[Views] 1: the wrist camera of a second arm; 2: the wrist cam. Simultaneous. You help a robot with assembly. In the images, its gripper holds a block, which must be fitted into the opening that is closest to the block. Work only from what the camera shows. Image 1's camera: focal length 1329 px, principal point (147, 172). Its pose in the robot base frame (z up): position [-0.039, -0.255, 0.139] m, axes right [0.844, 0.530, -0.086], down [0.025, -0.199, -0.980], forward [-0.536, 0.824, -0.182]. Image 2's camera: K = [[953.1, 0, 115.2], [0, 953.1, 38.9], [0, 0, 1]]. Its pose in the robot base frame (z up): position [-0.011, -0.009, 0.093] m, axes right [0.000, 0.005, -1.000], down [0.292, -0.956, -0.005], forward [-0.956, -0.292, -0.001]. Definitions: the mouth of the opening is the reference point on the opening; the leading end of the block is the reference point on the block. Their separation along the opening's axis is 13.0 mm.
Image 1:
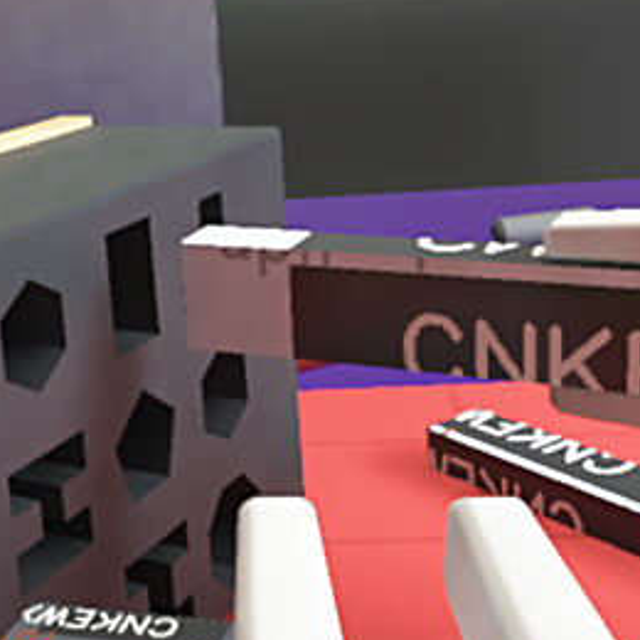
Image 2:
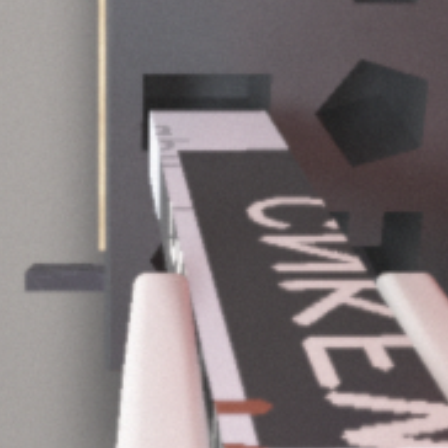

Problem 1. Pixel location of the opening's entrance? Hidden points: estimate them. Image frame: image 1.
(133, 286)
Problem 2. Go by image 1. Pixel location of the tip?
(196, 286)
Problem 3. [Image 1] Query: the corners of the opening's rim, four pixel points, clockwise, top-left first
(104, 234), (149, 215), (160, 334), (116, 359)
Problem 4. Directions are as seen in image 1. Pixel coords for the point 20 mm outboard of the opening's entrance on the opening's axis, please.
(233, 295)
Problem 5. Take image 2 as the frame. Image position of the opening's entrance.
(206, 113)
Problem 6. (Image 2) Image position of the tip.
(207, 143)
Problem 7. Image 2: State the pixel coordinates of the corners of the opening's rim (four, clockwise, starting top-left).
(142, 73), (271, 74), (267, 152), (141, 151)
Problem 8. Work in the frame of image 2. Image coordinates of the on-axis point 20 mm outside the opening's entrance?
(217, 161)
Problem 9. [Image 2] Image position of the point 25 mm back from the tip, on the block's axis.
(229, 201)
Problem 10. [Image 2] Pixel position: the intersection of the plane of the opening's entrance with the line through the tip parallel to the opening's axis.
(200, 113)
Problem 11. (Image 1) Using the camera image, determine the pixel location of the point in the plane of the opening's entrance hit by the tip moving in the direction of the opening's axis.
(132, 281)
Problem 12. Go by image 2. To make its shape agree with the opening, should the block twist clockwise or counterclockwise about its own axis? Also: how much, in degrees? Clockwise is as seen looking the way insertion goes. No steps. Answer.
0°
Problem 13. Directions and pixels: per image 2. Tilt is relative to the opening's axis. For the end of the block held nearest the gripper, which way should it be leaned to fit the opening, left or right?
left
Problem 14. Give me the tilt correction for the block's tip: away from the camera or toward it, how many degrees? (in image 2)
Toward the camera, 4°
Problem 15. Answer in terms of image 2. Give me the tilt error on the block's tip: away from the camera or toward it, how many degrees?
Away from the camera, 4°
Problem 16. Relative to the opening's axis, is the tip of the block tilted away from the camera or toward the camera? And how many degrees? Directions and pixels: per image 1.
5° toward
